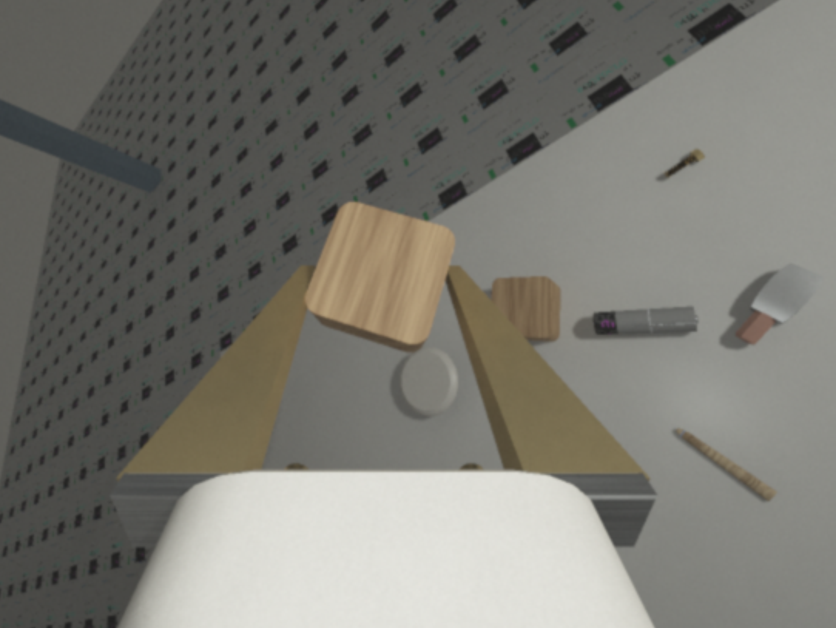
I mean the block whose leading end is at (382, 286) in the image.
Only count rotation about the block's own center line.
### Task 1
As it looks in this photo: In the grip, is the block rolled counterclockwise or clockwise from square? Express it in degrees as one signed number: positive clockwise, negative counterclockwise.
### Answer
18.0
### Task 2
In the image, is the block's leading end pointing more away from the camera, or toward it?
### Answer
Away
